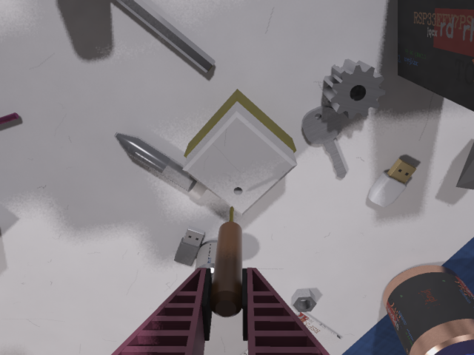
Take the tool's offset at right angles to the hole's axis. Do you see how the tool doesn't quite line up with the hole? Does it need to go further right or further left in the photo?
It needs to go further right.

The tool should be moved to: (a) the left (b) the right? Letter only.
b

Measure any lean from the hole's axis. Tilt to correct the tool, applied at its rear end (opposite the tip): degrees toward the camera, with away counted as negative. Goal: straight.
-7°

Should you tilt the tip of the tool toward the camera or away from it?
toward

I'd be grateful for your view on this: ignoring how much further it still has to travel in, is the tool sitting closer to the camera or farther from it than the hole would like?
farther

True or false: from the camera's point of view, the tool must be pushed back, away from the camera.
False
